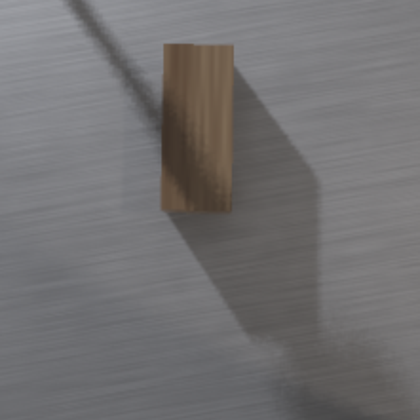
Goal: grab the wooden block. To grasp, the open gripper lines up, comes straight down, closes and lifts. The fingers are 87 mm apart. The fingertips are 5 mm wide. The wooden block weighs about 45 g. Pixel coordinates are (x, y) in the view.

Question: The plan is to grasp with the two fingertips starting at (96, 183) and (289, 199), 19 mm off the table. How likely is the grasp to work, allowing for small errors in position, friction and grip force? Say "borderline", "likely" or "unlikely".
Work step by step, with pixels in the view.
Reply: Way in: clear.
The fingers overlap it by 15 mm from their tips.
Width at the pads: 29 mm
Once gripped, the pads press on it head-on.
Weight: about 45 g
Center of mass: (198, 132), 27 mm horizontally from the middle of where it's gripped
The pads can hold that.
Answer: likely
